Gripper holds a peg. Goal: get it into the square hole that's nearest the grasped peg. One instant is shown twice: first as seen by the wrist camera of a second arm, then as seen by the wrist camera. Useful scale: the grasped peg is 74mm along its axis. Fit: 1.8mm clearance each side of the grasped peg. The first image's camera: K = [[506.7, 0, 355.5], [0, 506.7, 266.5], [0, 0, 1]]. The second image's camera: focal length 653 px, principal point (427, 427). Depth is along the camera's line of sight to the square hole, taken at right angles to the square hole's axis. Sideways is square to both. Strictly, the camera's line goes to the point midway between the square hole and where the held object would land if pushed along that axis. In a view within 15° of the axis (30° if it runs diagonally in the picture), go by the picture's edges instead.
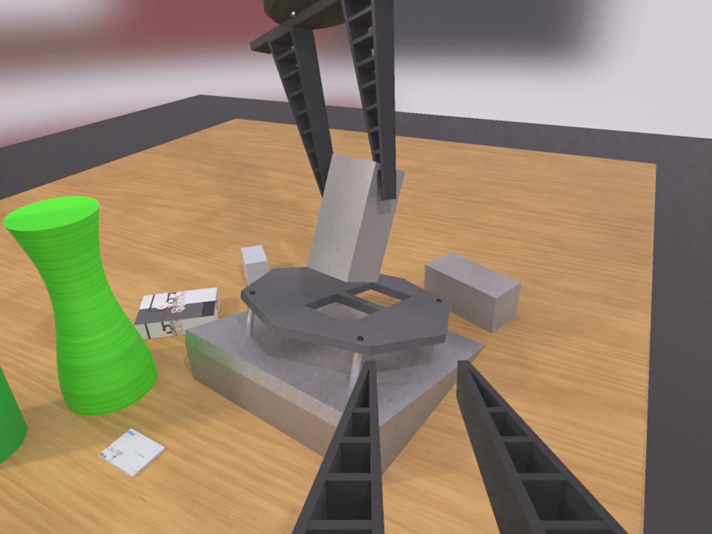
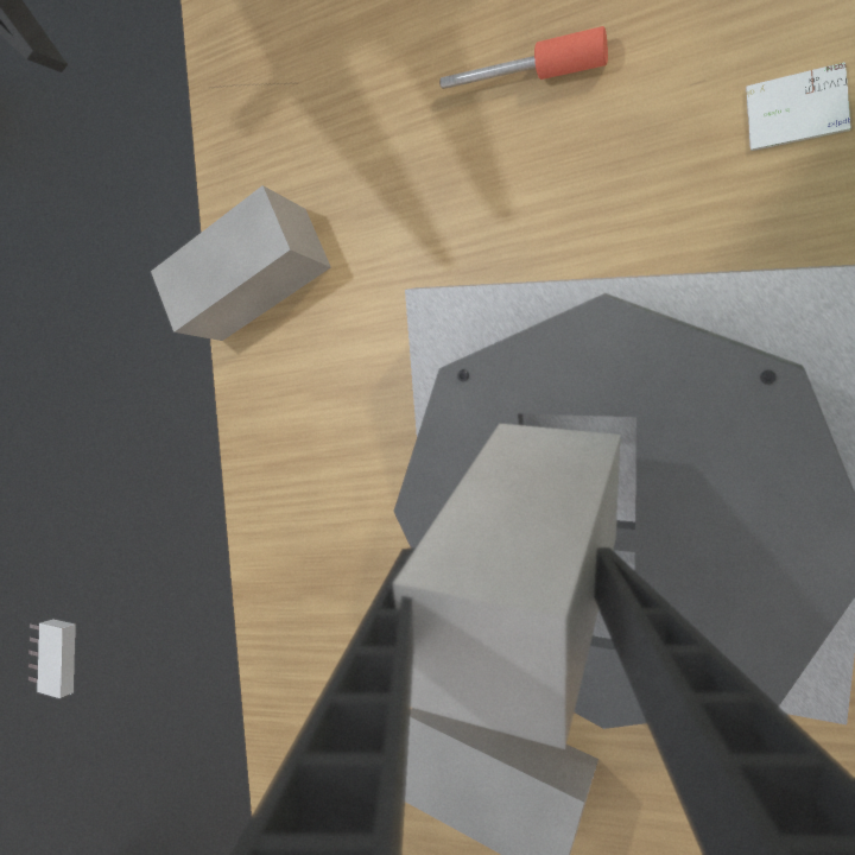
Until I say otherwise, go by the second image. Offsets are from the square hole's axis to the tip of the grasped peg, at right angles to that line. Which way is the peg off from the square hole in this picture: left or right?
left
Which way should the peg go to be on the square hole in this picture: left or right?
right
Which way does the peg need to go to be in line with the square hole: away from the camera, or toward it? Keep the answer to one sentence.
It needs to go away from the camera.
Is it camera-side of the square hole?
Yes.
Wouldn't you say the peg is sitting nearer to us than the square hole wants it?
Yes
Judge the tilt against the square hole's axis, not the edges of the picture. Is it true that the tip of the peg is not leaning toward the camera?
No
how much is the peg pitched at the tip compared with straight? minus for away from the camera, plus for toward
+9°
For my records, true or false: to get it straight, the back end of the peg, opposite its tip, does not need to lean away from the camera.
True
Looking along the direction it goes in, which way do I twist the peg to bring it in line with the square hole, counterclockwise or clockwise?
Twist it 3° counterclockwise.
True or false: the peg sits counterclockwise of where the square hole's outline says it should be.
False.
